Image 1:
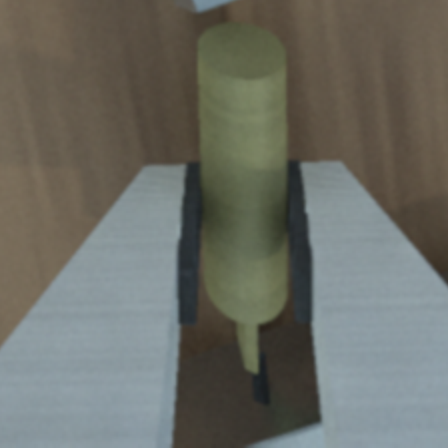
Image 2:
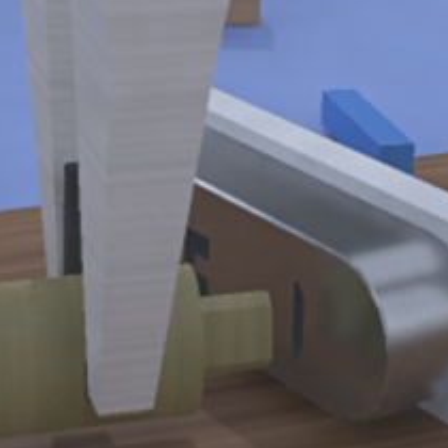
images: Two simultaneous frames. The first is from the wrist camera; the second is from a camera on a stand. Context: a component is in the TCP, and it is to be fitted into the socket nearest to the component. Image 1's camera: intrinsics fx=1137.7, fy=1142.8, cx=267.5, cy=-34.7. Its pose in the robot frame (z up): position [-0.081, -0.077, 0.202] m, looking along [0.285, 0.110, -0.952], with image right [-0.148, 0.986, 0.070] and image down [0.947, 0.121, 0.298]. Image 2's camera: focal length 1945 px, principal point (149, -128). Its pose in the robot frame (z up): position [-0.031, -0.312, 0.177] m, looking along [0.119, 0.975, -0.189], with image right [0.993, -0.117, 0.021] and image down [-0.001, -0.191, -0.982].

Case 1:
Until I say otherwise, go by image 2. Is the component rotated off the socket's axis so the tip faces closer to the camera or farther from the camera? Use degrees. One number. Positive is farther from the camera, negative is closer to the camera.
-16
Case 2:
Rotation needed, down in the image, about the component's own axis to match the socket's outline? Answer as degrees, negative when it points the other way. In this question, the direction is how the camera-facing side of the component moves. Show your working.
Across its tip, its midline runs from (269, 294) to (270, 365)
Matched to the socket, that would run from (270, 296) to (269, 364)
So it's rolled about 6° up in the image
=> 6
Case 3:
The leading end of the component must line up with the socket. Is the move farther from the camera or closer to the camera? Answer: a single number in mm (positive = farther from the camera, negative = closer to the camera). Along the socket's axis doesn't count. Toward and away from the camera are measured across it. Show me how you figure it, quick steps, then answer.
Image 2: tip at (269, 330), socket at (298, 322)
Image 1: tip at (246, 351), socket at (259, 379)
Let g be the gap along the axis, d the offset away from image 2's camera, and s the offset downward in image 2
s ≈ 0.1 mm
In image 2 it looks 4.2 mm out along the axis: 0.82 g + 0.57 d = 4.2
In image 1 it looks -0.3 mm across the axis (right is positive): 0.94 d - 0.33 s = -0.3
Solving: g = 5.3 mm, d = -0.3 mm
=> 0.3
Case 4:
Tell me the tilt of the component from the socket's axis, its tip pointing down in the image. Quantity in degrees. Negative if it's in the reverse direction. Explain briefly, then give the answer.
Tip at (269, 330)
30 mm back along its center line: (66, 352)
If it were straight, that would be at (92, 378)
The difference has a component of 32.0 px up in the image
At about 7.48 px/mm, that's 32.0 / 7.48 = 4.3 mm
Its back end leans asin(4.3 / 30) = 8° that way, so its tip points down in the image
=> 8
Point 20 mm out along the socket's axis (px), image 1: (215, 267)
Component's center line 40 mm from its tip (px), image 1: (242, 96)
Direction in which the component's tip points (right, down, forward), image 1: [0.01, 0.96, 0.29]
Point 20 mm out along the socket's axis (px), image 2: (185, 352)
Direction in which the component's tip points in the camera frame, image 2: [0.96, -0.04, 0.27]
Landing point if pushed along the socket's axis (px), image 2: (299, 322)
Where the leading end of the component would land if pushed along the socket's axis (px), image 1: (258, 380)
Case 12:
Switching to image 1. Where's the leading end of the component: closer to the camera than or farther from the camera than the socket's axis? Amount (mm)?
0.0 mm
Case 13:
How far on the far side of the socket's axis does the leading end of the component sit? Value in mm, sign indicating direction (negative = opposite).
0.0
